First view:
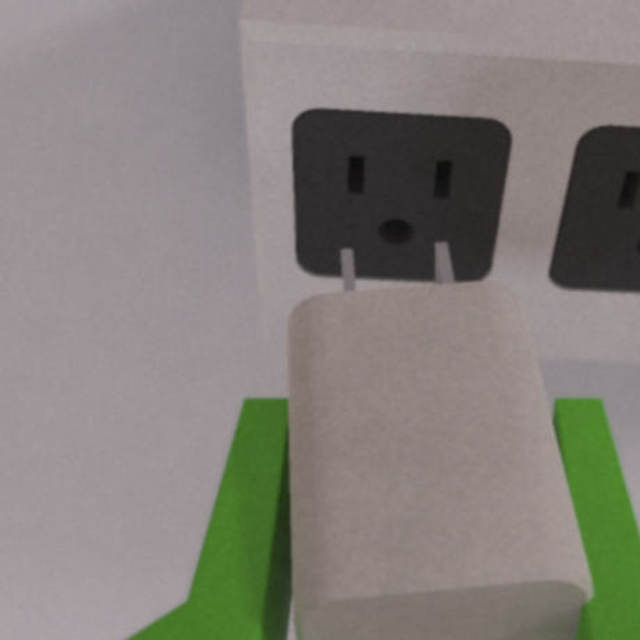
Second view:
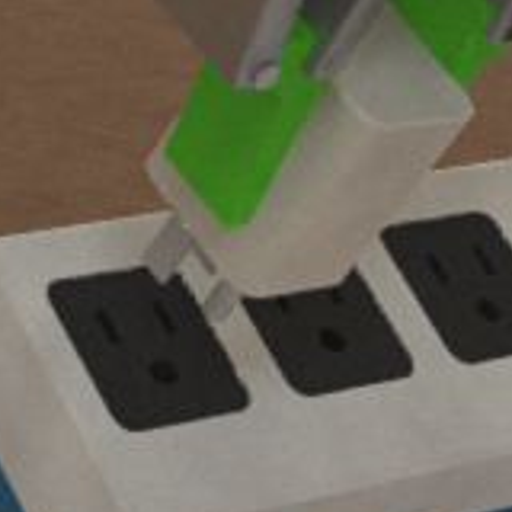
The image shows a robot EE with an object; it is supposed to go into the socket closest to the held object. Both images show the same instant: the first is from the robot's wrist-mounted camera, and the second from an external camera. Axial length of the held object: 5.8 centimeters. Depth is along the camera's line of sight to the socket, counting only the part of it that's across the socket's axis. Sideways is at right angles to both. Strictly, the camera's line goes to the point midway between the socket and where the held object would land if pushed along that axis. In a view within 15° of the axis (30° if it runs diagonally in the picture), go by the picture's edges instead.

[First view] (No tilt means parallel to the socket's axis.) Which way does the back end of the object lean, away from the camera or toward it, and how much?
Toward the camera, 5 degrees.
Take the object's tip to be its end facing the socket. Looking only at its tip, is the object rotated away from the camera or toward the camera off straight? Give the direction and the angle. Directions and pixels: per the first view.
Away from the camera, 5°
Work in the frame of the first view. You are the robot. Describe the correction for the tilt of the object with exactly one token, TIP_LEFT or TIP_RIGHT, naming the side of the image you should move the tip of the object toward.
TIP_RIGHT
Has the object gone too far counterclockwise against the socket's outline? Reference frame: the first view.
Yes
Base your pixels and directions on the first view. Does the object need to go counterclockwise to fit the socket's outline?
No
